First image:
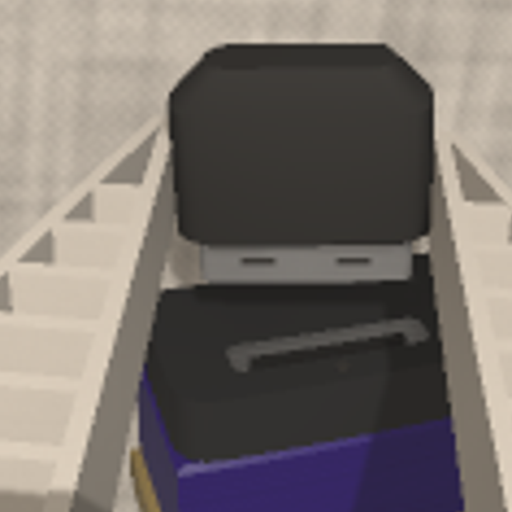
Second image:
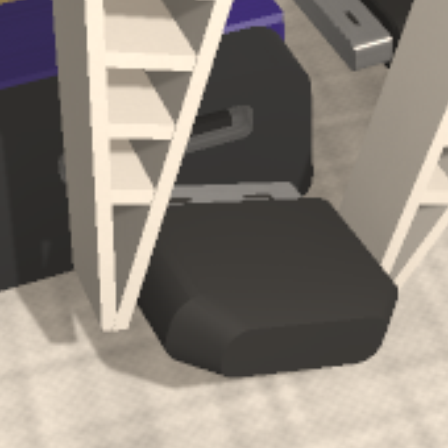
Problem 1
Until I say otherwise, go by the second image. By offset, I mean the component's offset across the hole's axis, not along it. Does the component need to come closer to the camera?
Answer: Yes.

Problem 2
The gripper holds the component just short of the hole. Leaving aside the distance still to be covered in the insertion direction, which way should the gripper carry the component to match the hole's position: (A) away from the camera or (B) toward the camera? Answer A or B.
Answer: B

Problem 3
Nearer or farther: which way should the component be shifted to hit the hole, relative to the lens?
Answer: Nearer

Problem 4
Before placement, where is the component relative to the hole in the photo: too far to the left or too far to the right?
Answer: It's too far to the right.

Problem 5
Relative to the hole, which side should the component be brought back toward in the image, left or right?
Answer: Left

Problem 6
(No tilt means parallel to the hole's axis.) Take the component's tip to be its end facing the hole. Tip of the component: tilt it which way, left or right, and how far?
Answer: 4.1° to the right

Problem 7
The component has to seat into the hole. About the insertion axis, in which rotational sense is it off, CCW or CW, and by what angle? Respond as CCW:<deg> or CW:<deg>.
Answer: CW:19.5

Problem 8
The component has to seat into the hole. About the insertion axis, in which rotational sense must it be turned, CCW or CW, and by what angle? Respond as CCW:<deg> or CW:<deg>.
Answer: CCW:19.5
